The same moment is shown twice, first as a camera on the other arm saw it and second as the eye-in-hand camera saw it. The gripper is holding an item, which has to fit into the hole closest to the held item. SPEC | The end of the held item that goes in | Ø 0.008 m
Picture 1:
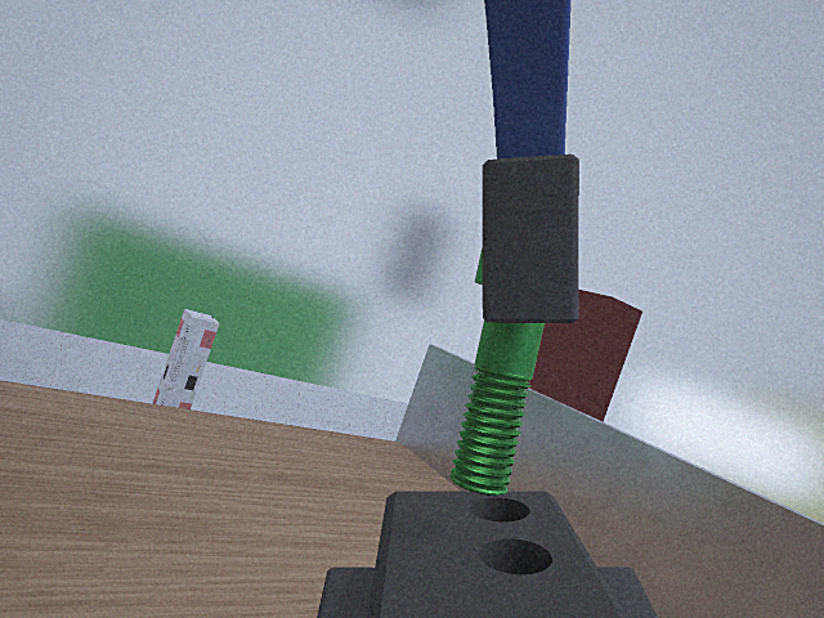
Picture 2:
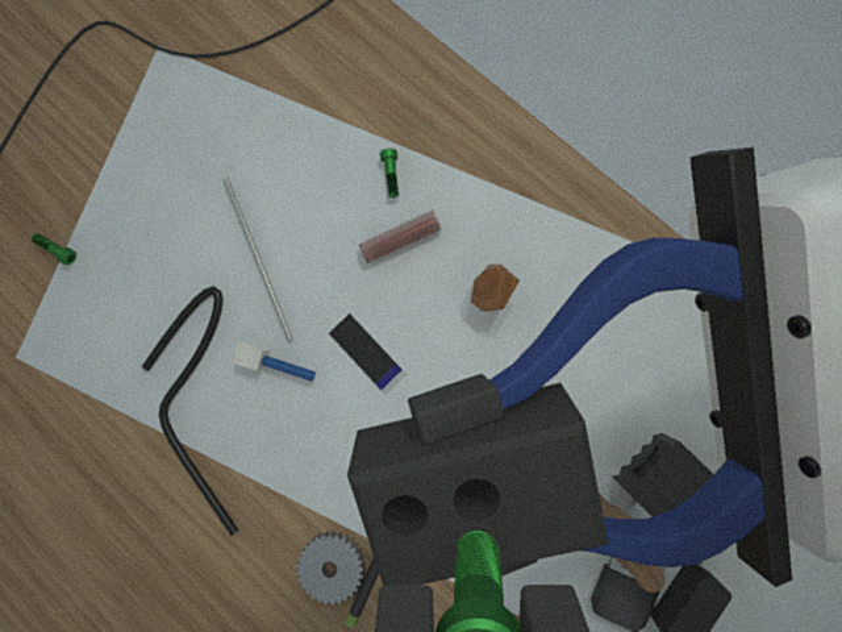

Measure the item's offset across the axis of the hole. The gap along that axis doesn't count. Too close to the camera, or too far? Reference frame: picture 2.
Too far.

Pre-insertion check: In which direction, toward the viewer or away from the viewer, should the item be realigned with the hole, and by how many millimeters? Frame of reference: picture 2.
Toward the viewer, 4.7 mm

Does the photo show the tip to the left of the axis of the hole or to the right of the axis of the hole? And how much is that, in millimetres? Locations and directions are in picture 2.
1.3 mm left

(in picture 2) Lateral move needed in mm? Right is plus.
1.3 mm

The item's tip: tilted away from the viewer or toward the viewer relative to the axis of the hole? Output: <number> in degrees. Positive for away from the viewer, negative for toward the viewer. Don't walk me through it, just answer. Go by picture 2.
13

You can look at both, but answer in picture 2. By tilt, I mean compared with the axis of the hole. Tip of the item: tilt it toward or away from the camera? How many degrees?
Toward, 13°

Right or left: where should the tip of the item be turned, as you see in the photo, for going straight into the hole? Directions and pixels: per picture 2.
left
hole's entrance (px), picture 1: [515, 555]
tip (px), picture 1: [478, 484]
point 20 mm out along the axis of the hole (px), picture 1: [515, 402]
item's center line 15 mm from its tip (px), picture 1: [502, 374]
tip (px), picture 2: [477, 550]
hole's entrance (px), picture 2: [476, 499]
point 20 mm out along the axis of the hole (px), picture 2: [488, 571]
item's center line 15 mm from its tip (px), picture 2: [478, 595]
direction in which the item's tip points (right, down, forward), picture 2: [0.09, -0.07, 0.99]
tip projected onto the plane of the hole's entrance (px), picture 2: [473, 521]
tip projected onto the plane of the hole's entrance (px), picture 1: [478, 549]

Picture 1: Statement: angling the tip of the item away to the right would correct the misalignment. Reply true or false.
true

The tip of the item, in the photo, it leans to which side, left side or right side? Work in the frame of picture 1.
left

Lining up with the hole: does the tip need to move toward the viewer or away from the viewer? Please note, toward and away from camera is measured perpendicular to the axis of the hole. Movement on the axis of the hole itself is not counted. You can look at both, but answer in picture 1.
toward

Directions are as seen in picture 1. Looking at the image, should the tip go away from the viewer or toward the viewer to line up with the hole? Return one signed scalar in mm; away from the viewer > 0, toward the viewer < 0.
-1.1
